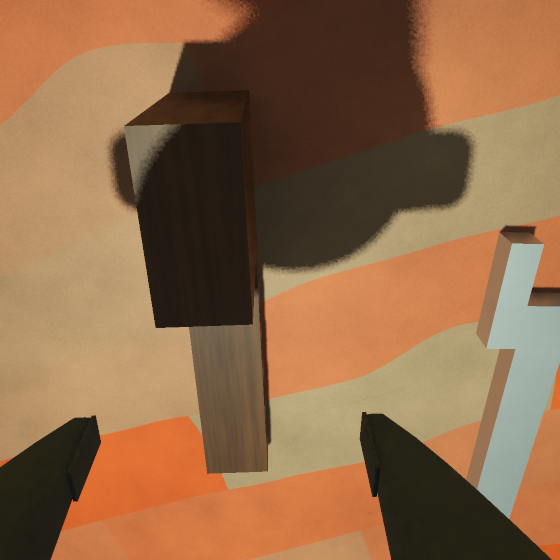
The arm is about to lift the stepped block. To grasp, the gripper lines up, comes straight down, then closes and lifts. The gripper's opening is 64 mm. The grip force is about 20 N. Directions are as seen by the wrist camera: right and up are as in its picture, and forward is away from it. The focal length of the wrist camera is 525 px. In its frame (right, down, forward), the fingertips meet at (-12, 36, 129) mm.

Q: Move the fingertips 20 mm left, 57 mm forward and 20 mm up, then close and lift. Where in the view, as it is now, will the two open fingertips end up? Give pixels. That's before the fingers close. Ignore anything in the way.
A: (96, 325) and (278, 323)

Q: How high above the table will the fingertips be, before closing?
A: 40 mm

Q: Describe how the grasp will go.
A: The fingers miss it, and close on air.

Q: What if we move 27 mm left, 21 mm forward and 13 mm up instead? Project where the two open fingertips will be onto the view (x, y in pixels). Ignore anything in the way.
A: (29, 361) and (254, 359)

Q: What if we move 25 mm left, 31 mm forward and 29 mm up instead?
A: (50, 304) and (262, 302)
